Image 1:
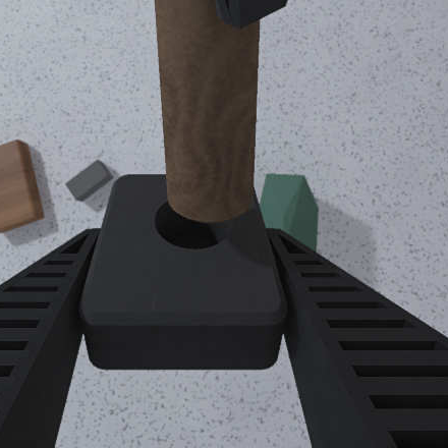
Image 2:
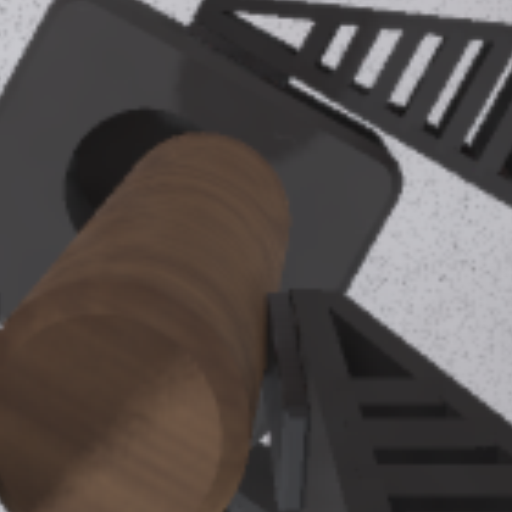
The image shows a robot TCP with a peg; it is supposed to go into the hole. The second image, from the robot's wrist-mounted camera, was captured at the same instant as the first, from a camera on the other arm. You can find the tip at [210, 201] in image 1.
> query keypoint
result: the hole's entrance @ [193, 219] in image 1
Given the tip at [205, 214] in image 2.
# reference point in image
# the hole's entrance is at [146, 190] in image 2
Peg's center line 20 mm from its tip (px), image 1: [209, 130]
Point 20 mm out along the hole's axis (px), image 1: [194, 161]
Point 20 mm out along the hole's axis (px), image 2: [136, 226]
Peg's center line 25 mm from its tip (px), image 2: [180, 268]
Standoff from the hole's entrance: 13 mm
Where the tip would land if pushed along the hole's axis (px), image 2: [207, 192]
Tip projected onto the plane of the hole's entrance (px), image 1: [208, 238]

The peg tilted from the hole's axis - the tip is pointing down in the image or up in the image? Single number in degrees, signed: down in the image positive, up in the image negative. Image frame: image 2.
0

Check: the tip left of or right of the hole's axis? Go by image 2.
Right

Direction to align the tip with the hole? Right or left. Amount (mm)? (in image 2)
8 mm left
